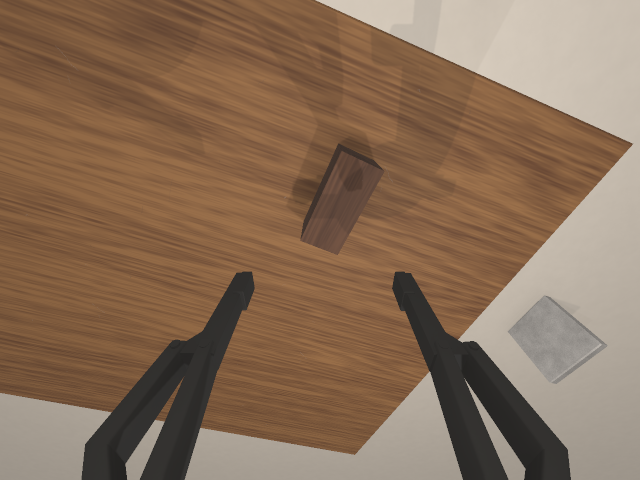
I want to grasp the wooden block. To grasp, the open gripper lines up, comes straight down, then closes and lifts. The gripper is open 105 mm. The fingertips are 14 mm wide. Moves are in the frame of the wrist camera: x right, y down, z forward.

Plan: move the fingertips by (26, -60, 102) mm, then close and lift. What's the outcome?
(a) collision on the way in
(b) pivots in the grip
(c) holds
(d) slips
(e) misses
c
